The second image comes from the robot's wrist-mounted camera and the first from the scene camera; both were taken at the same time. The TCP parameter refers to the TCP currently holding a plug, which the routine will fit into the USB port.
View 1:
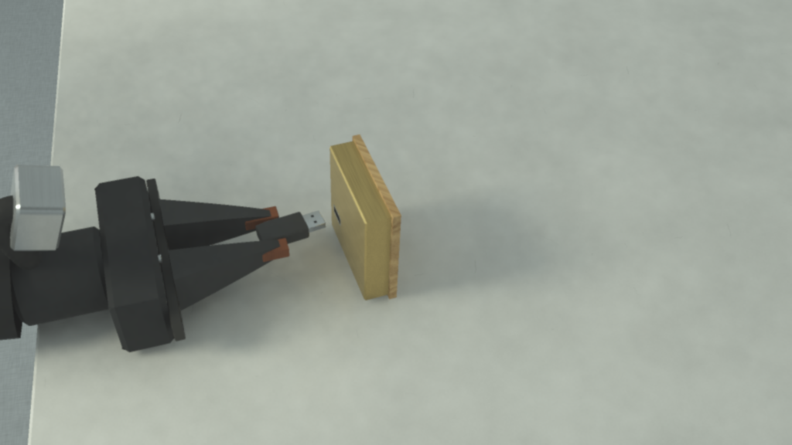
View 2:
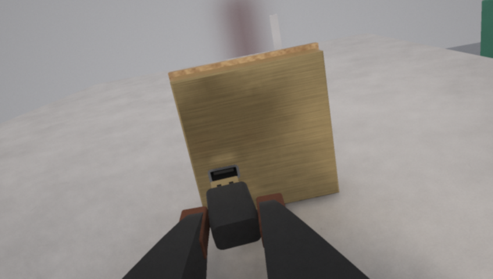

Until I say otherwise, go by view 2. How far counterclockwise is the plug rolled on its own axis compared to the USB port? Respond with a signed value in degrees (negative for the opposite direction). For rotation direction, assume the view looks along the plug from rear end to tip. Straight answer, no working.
-1
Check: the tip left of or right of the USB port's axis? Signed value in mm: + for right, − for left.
0.1
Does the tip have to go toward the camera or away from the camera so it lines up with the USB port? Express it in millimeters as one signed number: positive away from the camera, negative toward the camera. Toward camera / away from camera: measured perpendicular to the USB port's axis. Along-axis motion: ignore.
-0.1
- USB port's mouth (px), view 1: [337, 215]
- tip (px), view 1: [322, 218]
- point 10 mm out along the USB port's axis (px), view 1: [322, 218]
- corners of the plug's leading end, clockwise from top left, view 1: [318, 210], [325, 222], [325, 227], [318, 214]
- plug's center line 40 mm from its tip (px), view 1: [262, 237]
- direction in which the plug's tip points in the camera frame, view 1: [0.91, -0.29, 0.31]
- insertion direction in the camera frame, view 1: [0.94, -0.23, 0.26]
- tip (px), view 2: [224, 183]
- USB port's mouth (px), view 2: [224, 174]
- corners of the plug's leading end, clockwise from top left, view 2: [210, 181], [236, 175], [238, 184], [212, 190]
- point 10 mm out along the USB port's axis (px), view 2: [224, 183]
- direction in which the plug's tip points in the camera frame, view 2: [-0.16, -0.30, 0.94]
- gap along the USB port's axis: 9.9 mm
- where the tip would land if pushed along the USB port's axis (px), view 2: [224, 174]
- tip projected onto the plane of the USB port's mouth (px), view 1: [337, 215]
